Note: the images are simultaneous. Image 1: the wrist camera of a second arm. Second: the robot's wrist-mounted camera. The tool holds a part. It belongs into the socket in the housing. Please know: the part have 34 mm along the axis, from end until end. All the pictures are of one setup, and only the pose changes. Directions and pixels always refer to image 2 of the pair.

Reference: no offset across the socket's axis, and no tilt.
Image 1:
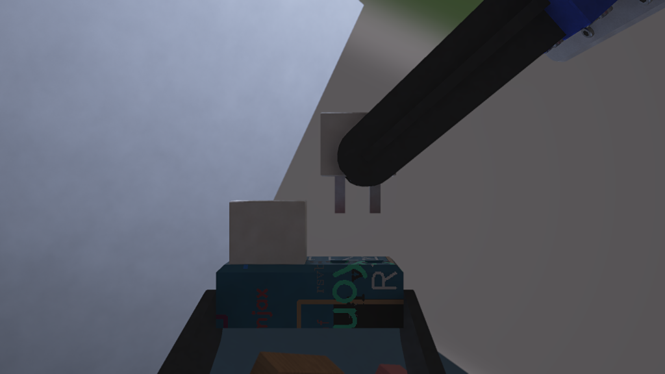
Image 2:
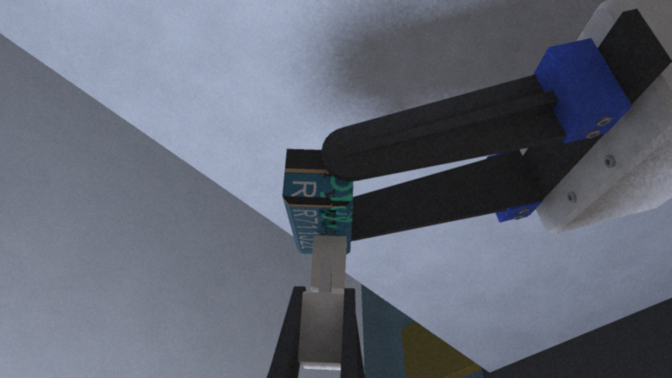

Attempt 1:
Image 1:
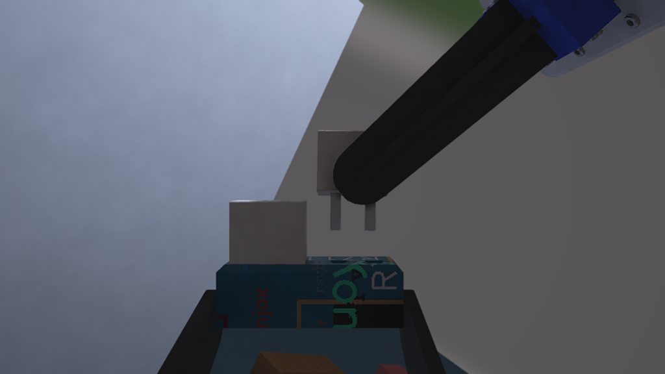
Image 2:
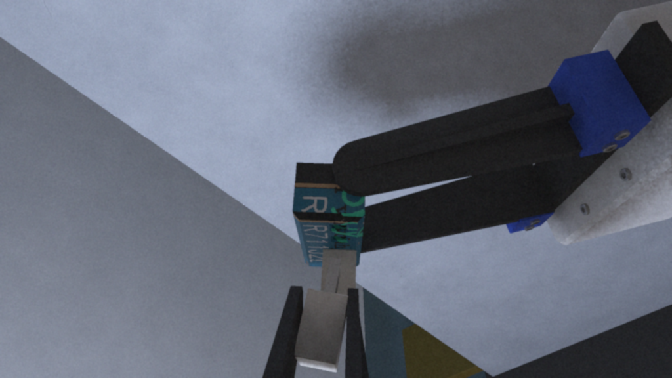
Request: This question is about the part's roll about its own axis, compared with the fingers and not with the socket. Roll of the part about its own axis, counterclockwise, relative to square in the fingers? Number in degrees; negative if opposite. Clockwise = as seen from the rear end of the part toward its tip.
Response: 0
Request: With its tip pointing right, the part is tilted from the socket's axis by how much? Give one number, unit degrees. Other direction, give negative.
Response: 8
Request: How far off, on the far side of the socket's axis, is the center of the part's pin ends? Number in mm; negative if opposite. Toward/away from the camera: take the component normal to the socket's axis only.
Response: 1.6
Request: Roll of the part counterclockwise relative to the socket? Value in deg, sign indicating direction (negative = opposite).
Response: 0
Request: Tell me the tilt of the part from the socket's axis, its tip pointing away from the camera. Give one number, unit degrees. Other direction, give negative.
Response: 1
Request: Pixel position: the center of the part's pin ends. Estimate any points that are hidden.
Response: (336, 264)
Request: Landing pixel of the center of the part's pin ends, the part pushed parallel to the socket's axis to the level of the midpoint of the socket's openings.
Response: (337, 235)
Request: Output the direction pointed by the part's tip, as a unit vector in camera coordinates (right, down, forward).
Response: [0.19, -0.89, 0.42]

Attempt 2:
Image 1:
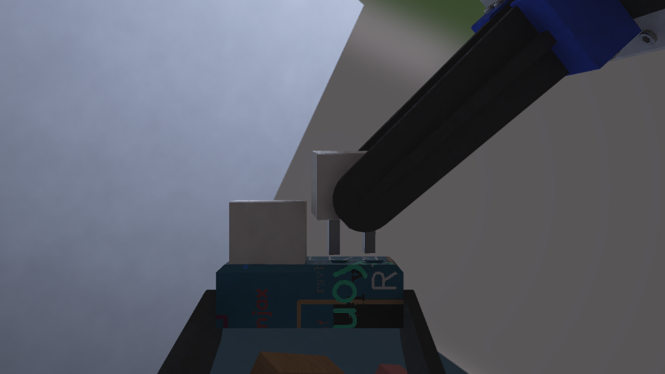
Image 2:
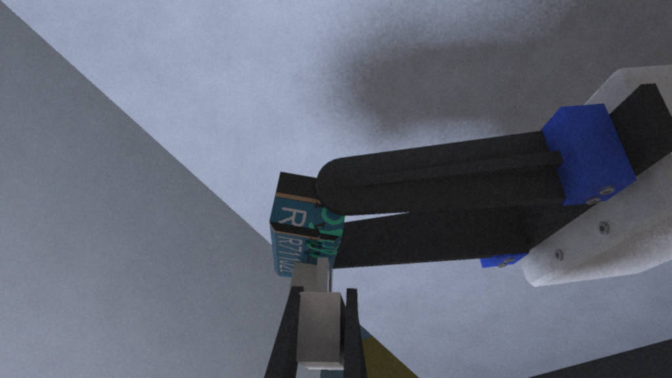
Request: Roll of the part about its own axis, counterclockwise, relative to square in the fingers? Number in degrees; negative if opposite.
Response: 5
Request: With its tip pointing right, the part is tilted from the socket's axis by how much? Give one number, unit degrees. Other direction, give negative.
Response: -8
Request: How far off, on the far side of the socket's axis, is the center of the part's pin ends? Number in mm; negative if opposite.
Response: 2.3
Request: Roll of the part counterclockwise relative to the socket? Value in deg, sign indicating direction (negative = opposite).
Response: 10
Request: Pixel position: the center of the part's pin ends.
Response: (325, 264)
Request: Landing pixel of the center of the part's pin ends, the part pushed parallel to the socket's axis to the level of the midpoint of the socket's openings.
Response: (327, 253)
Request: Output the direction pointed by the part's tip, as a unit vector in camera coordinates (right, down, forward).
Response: [0.02, -0.91, 0.42]

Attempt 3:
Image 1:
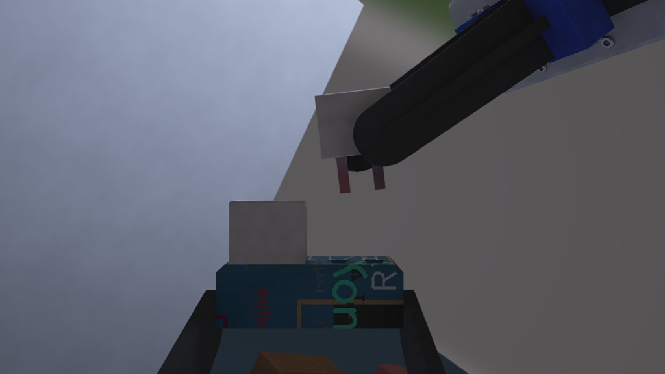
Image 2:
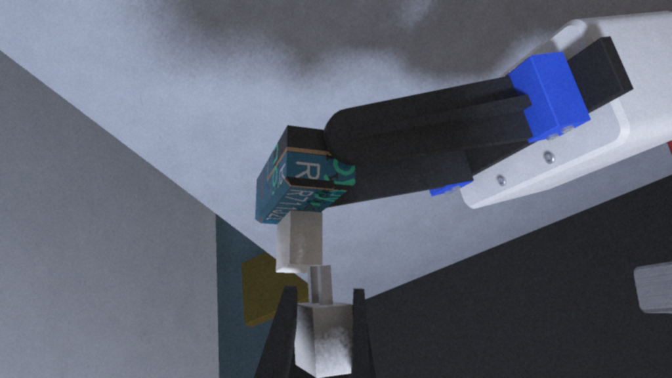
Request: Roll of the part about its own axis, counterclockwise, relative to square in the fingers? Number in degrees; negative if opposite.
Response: -20
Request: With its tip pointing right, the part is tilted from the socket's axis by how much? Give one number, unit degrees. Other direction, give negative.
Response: -3
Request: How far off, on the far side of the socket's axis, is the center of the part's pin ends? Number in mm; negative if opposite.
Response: -2.0
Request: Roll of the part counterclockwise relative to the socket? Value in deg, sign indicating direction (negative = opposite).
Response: -1
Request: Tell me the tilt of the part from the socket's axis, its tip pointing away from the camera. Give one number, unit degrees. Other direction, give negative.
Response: -8
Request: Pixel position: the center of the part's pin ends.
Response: (318, 265)
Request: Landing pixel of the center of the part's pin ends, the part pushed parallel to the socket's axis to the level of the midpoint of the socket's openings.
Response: (318, 197)
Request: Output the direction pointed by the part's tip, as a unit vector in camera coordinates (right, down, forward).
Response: [-0.06, -0.99, 0.16]

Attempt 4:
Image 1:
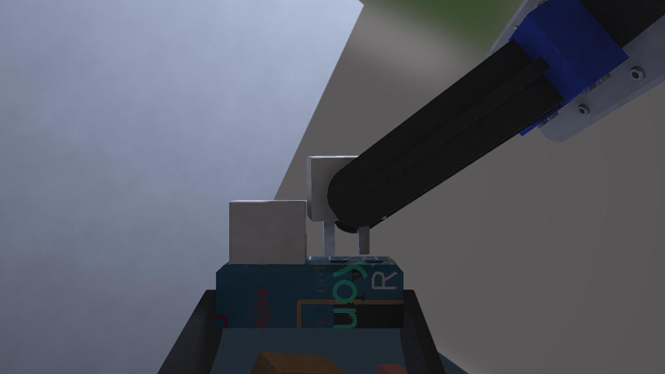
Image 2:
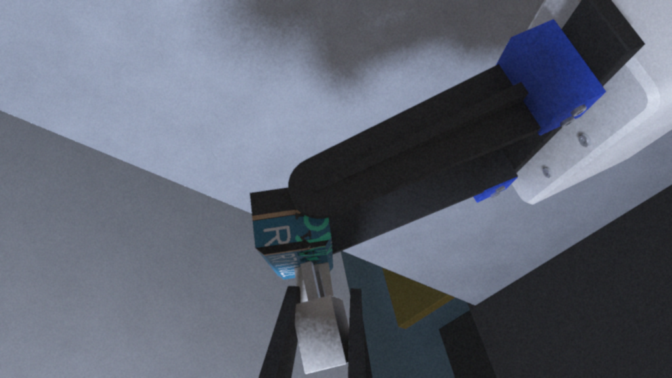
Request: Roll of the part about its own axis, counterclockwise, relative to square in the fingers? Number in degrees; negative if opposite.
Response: 9
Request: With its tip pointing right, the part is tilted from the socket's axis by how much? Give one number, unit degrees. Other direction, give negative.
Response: -5
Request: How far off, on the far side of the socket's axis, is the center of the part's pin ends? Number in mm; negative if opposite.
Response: 3.8
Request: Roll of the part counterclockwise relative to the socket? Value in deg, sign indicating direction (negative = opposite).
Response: 9
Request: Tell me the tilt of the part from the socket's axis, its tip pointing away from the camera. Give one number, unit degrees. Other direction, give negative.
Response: 0
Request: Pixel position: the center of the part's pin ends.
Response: (310, 265)
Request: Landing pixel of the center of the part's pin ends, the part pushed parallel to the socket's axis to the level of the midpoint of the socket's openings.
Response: (309, 257)
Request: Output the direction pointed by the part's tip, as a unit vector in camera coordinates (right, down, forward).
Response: [-0.23, -0.93, 0.29]
